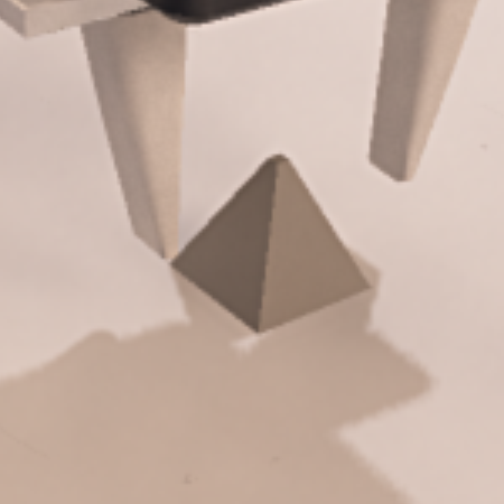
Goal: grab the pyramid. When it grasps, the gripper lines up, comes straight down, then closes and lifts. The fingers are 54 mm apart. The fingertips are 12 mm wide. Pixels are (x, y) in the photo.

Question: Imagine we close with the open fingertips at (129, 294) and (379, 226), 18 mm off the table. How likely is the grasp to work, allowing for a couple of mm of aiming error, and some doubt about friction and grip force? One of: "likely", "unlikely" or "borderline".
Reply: unlikely
